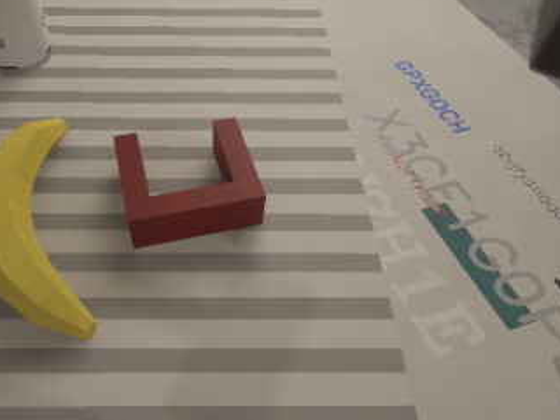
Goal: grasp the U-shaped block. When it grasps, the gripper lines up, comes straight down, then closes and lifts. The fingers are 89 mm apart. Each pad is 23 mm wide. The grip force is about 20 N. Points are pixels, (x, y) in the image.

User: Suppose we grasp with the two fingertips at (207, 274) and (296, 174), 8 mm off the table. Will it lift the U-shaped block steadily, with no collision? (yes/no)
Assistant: no
